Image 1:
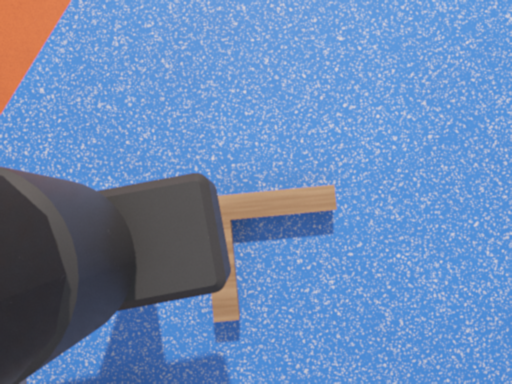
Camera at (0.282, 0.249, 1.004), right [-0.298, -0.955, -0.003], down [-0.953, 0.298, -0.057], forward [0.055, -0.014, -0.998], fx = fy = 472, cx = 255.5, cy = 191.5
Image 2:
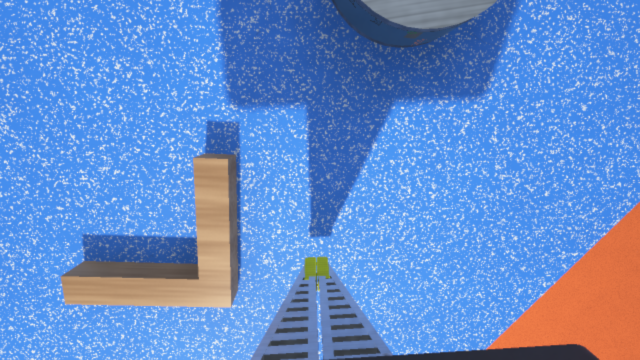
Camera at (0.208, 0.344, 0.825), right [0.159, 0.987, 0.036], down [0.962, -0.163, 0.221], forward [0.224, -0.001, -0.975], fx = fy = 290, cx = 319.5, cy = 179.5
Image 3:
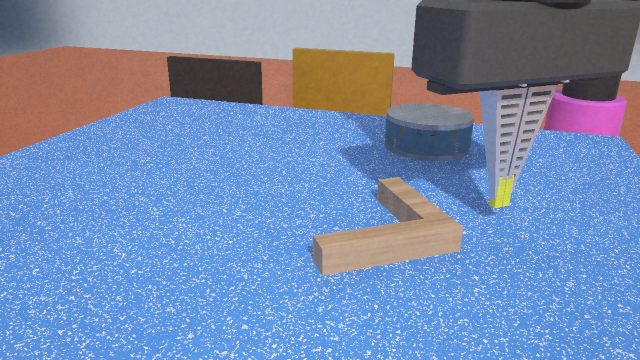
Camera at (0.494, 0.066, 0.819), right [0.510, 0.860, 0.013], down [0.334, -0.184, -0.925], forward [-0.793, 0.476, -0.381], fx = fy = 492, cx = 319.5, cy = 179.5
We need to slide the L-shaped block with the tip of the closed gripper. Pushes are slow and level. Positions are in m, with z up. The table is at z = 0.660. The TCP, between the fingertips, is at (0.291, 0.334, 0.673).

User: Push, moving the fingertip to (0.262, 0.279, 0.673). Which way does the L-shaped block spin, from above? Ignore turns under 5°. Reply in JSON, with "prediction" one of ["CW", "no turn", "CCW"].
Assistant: {"prediction": "CCW"}
